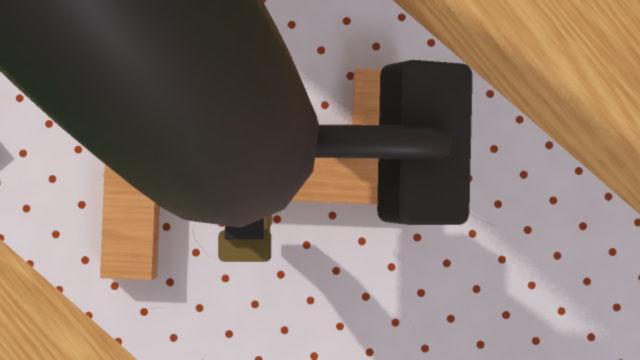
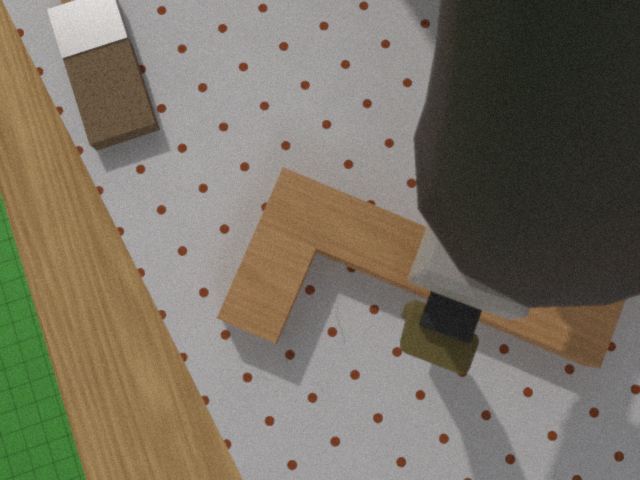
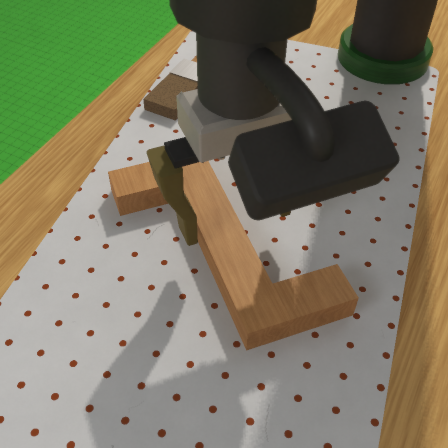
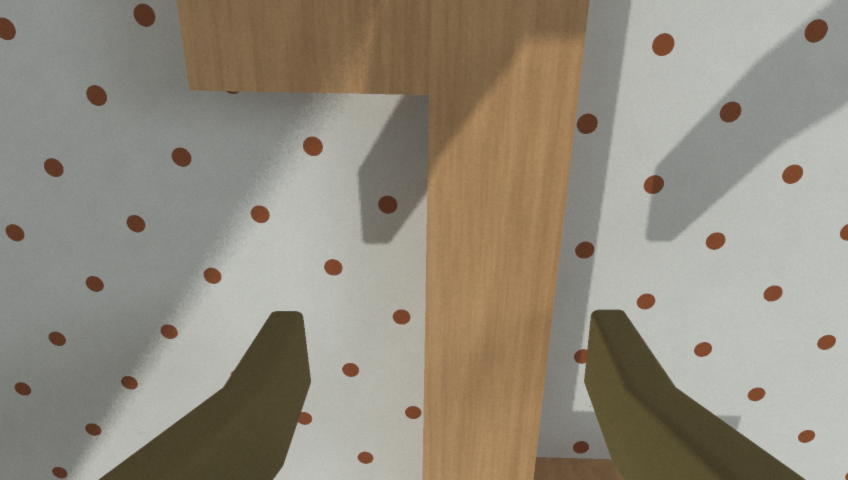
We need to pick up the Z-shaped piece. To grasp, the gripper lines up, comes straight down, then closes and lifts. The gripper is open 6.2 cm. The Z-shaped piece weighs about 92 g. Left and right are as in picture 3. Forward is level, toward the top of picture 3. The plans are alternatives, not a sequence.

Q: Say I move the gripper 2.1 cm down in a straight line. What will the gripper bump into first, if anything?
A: Nothing

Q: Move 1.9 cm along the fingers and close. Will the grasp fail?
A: No.

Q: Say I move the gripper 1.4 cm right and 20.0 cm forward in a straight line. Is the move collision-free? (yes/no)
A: yes

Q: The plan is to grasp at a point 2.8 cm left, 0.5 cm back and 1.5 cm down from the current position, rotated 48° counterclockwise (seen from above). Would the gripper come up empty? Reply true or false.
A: true

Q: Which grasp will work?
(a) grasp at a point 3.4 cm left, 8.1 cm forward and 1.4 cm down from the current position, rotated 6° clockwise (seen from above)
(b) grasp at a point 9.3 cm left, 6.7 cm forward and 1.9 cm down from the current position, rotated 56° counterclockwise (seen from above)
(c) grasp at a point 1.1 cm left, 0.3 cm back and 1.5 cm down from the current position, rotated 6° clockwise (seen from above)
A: (c)

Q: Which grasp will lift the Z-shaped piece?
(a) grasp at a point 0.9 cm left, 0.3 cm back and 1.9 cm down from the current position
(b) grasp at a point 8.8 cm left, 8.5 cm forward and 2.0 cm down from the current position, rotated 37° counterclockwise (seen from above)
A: (a)
